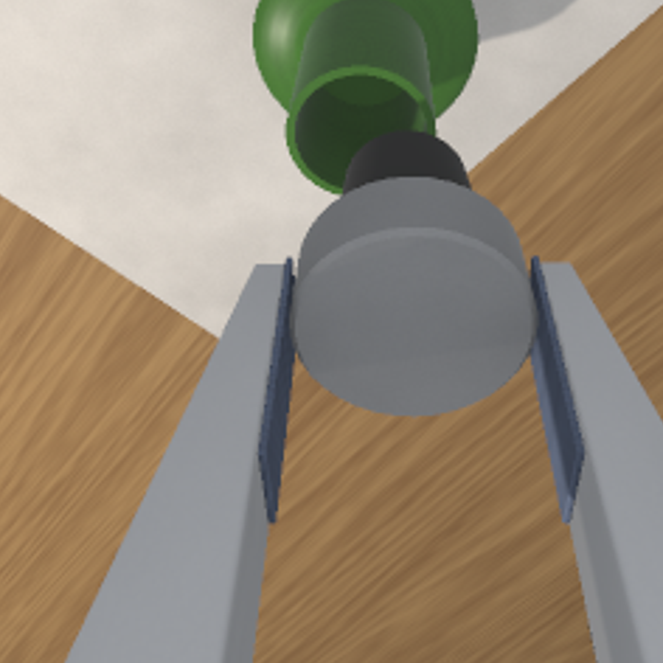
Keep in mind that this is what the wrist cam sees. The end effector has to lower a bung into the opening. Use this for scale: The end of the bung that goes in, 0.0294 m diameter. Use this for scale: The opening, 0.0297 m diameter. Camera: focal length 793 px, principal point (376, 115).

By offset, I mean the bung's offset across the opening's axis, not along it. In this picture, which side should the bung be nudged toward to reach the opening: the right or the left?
It should be nudged toward the left.
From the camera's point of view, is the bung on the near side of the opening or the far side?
The far side.
